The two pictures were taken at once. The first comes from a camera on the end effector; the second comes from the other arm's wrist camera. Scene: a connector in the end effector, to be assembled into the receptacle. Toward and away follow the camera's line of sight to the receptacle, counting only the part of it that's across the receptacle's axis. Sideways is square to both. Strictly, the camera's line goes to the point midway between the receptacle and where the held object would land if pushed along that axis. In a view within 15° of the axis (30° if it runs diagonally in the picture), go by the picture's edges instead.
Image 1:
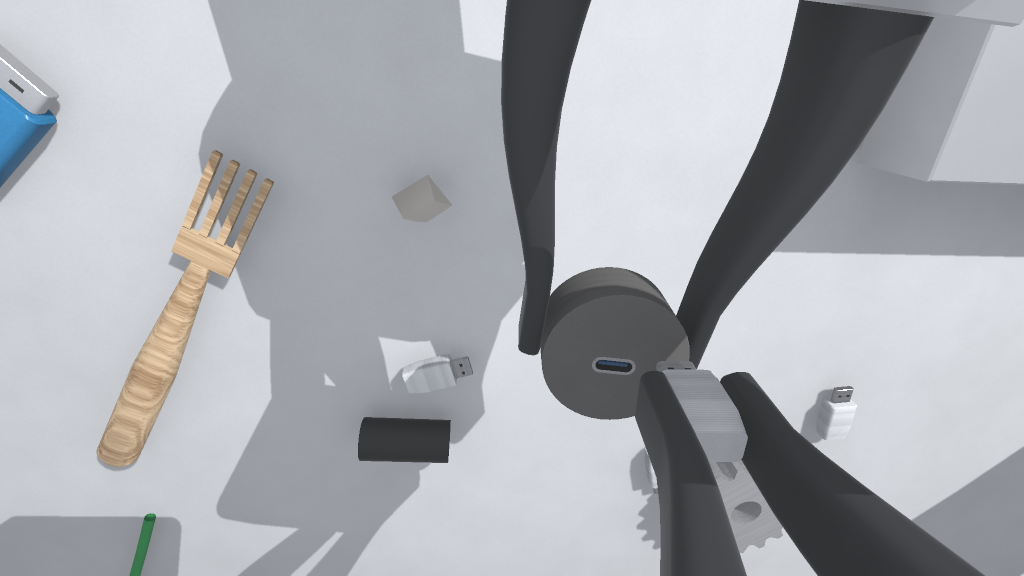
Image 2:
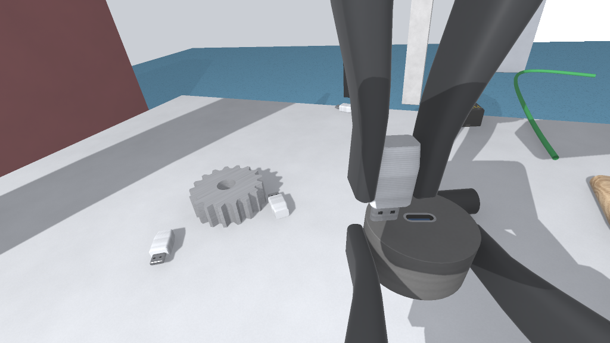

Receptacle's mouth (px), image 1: (613, 365)
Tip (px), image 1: (674, 365)
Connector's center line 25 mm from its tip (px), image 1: (716, 445)
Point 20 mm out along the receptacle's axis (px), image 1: (633, 424)
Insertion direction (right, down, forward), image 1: [0.01, -0.42, 0.91]
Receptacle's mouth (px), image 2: (419, 217)
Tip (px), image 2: (383, 218)
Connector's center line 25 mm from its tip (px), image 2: (397, 142)
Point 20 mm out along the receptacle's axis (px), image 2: (435, 161)
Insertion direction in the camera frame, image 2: [0.00, 0.84, 0.54]
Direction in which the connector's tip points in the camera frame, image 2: [0.00, 0.84, 0.54]
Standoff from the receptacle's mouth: 2.5 mm
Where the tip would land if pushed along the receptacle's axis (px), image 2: (382, 224)
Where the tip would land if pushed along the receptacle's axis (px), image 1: (671, 359)
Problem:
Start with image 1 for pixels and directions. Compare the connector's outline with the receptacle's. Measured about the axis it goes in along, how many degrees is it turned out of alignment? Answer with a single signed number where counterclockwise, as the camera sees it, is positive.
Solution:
+6.5 degrees
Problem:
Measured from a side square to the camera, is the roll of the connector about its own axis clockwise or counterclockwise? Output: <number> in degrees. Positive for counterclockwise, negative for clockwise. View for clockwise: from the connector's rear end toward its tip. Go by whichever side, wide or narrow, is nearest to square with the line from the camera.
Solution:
-30.8
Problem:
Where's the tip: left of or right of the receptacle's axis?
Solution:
Right
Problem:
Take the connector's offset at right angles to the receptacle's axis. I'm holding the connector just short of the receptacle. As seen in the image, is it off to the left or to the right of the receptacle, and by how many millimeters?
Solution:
To the right, 12.3 mm
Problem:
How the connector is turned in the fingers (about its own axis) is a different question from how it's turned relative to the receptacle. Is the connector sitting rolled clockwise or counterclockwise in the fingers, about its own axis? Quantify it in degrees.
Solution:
0.0 deg
